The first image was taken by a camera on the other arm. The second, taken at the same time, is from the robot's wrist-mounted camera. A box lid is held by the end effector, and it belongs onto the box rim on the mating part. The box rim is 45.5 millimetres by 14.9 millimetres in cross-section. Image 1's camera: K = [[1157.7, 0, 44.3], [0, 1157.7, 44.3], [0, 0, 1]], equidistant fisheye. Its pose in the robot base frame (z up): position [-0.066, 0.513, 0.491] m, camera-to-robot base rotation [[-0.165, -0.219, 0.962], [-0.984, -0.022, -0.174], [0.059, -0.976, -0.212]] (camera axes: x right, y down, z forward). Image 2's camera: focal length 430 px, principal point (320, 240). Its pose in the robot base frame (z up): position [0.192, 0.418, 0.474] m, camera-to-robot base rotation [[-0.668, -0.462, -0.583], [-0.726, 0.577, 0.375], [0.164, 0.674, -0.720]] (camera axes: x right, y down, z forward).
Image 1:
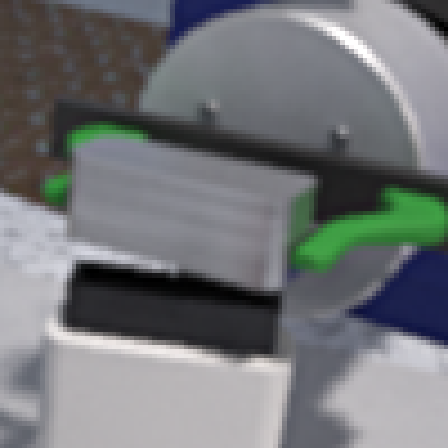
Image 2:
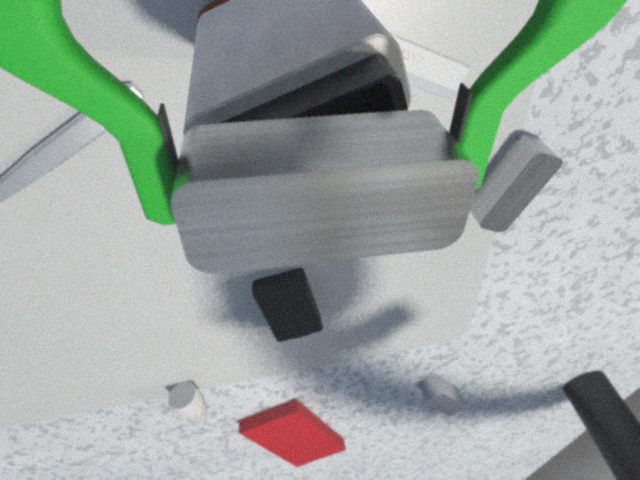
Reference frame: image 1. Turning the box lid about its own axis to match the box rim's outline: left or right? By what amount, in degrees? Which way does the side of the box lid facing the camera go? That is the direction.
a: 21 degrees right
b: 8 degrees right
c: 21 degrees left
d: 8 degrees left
a
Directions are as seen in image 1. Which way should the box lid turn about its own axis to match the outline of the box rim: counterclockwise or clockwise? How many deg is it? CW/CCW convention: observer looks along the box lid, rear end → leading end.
21 degrees counterclockwise
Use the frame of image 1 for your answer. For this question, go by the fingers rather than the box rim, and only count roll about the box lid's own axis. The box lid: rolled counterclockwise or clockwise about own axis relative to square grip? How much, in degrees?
0 degrees
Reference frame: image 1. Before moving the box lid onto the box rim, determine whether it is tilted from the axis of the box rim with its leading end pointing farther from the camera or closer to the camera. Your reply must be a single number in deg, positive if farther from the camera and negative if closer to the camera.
-2
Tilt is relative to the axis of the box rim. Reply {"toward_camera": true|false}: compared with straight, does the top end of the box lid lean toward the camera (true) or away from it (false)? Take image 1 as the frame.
{"toward_camera": false}
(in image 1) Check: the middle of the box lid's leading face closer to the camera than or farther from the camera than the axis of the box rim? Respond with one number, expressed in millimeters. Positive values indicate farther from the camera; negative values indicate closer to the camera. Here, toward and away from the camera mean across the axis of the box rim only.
0.1
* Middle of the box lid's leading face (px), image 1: (183, 252)
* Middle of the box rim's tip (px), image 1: (175, 284)
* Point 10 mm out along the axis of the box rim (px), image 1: (180, 240)
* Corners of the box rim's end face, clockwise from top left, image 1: (77, 257), (283, 283), (281, 311), (63, 283)
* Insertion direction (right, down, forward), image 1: [-0.06, 0.98, 0.21]
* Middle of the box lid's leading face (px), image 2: (314, 161)
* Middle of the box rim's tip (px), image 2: (306, 144)
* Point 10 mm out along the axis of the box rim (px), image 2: (313, 170)
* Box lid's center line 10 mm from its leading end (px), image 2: (322, 189)
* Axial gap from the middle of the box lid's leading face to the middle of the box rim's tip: 7.5 mm
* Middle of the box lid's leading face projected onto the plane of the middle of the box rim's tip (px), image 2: (309, 142)
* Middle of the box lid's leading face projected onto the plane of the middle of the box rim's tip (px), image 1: (179, 284)
